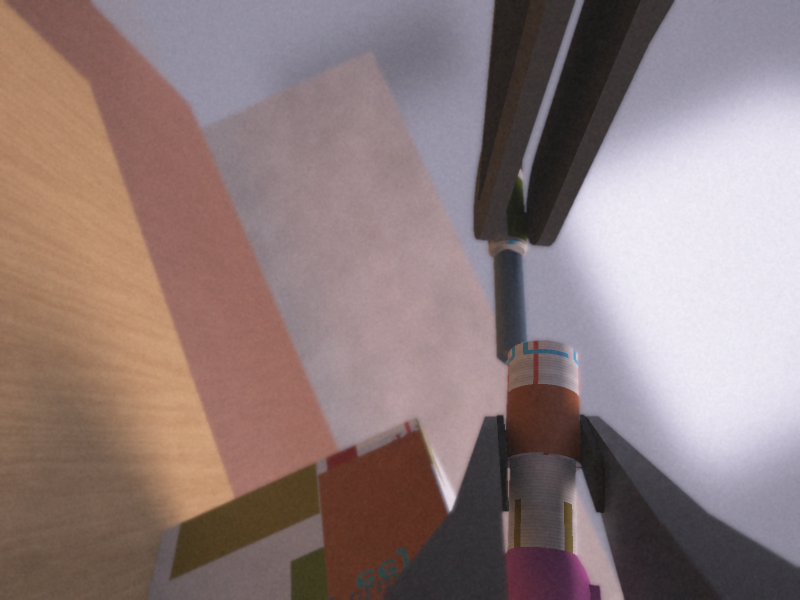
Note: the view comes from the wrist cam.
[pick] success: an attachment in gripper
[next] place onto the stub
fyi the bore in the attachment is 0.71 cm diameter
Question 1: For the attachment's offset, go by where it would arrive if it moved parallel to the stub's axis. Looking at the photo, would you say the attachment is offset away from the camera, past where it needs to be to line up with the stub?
No

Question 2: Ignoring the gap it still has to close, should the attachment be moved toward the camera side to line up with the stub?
No

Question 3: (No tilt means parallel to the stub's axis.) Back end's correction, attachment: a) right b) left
a

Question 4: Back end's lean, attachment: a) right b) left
b

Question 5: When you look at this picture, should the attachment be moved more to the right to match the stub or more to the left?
left

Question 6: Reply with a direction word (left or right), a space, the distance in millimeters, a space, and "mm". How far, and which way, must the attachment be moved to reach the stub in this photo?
left 5.7 mm

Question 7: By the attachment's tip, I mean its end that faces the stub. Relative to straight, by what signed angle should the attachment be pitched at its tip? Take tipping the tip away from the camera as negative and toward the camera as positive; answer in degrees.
+2.9°

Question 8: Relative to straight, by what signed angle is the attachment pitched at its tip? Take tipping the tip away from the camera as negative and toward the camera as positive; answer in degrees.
-2.9°

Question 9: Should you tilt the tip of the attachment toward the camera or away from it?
toward
